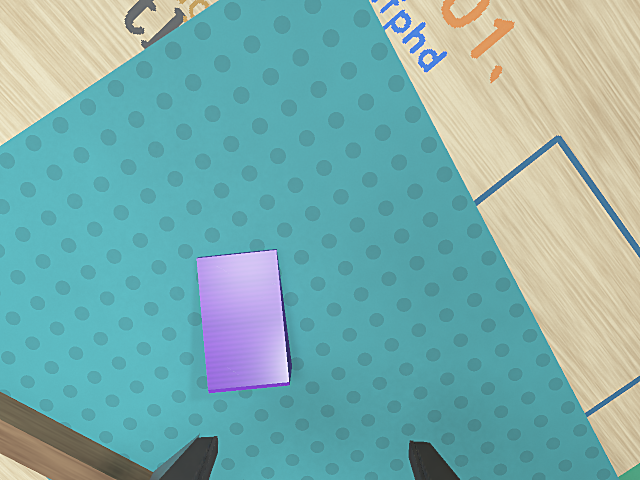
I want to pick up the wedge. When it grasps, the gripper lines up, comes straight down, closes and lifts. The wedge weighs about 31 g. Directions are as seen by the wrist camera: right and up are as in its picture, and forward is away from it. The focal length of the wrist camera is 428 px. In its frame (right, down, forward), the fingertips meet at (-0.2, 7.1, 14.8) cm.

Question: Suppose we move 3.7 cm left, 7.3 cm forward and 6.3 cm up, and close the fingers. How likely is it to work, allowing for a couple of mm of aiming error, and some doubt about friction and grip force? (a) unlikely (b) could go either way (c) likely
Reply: a

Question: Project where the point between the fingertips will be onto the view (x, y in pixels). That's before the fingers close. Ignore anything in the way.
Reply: (243, 256)

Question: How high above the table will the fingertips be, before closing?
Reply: 0.8 cm

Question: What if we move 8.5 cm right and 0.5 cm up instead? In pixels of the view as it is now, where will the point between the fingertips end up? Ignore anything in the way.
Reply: (559, 432)

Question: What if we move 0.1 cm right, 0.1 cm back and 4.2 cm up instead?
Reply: (316, 325)

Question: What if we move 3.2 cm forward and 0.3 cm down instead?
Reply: (314, 415)
